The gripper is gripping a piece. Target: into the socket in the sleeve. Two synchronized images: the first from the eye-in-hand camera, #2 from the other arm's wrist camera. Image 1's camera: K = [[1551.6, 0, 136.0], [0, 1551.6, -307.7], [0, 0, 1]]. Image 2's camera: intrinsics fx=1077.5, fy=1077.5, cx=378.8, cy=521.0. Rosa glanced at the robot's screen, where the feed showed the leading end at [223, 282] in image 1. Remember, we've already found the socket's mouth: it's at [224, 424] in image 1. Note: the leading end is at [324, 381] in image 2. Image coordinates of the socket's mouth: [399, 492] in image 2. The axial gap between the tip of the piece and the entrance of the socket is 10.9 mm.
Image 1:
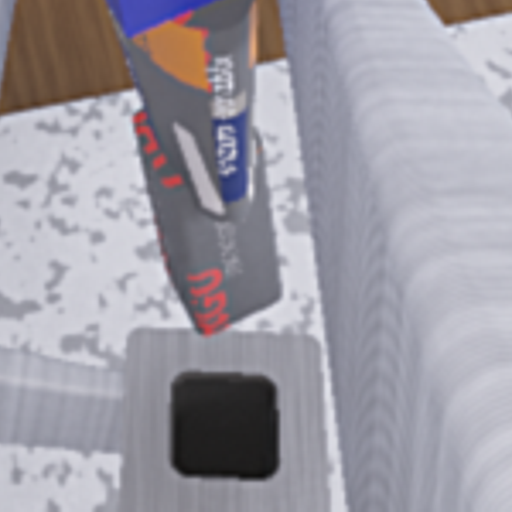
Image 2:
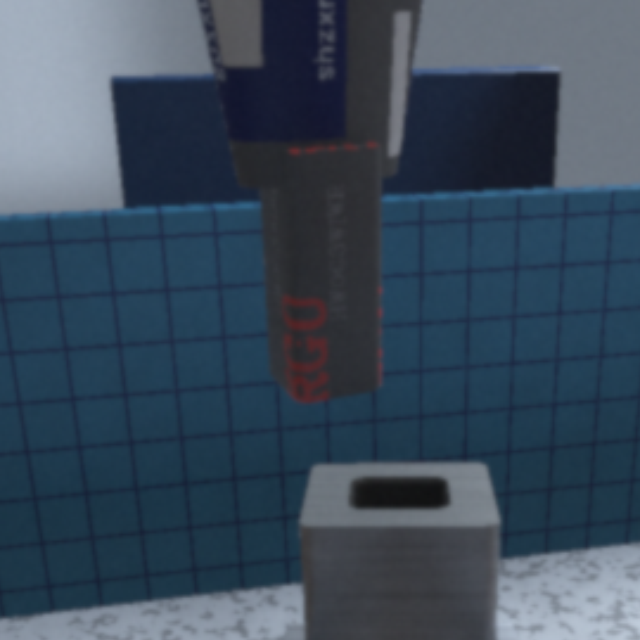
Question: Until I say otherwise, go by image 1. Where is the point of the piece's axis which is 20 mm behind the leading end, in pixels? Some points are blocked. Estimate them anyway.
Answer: [197, 139]

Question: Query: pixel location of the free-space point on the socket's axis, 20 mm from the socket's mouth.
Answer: [235, 293]

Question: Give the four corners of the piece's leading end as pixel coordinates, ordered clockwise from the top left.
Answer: [163, 265], [244, 226], [286, 299], [201, 340]

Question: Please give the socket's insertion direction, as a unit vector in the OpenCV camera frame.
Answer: [-0.01, 0.80, 0.60]

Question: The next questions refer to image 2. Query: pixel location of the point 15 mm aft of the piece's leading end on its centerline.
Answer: [320, 216]

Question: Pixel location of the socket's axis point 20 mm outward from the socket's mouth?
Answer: [397, 279]

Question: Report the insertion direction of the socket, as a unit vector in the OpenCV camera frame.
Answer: [0.01, 0.93, 0.36]

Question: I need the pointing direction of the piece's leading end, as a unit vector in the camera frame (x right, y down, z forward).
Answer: [0.00, 0.87, 0.49]

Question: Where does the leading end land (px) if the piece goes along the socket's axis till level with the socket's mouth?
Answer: [328, 494]

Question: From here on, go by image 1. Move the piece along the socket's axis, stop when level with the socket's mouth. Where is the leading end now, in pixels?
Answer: [218, 351]

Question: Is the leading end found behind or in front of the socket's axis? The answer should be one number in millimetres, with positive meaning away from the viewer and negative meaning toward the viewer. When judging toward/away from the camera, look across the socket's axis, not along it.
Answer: 6.7

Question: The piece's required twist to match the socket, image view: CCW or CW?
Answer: CW

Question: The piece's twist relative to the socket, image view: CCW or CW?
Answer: CCW

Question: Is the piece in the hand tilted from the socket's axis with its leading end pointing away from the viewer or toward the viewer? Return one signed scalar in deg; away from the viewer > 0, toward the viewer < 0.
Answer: 1

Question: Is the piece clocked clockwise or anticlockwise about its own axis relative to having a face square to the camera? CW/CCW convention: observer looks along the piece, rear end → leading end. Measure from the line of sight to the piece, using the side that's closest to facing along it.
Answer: Anticlockwise

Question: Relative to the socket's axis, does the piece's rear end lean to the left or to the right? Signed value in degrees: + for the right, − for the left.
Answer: -8

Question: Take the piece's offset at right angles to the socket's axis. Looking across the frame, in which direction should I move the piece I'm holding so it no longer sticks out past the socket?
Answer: To the right.

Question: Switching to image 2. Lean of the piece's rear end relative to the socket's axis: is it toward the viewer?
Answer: Yes

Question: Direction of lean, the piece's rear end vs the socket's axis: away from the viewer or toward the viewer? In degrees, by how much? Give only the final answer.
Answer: 8° toward
